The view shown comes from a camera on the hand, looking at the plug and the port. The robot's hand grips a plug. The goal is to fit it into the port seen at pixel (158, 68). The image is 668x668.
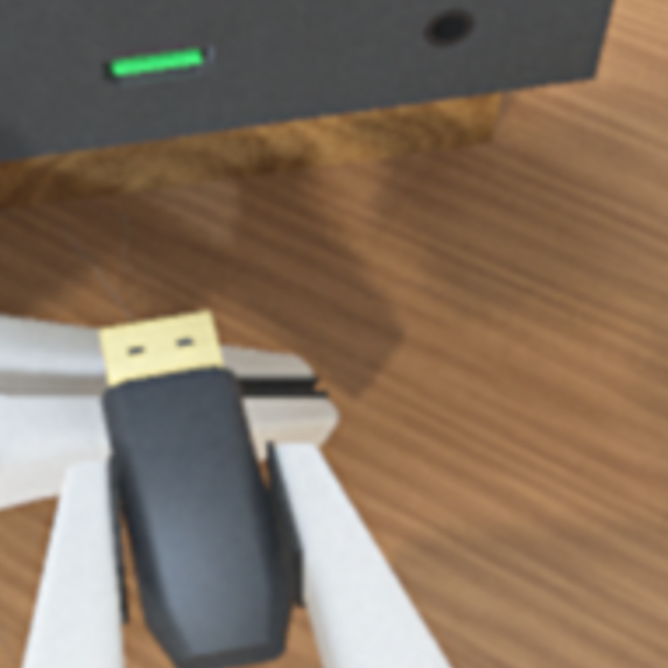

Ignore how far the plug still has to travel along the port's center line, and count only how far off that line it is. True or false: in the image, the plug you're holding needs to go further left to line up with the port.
False
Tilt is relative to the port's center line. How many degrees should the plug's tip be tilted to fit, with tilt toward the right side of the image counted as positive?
4°
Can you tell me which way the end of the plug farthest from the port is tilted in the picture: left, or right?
Right
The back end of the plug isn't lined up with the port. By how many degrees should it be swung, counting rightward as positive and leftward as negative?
-4°
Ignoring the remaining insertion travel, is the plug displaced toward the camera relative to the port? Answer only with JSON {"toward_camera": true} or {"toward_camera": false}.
{"toward_camera": false}
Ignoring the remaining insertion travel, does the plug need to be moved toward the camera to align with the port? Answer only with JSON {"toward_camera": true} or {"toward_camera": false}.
{"toward_camera": true}
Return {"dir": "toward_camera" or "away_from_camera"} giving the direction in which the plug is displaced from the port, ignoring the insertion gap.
{"dir": "away_from_camera"}
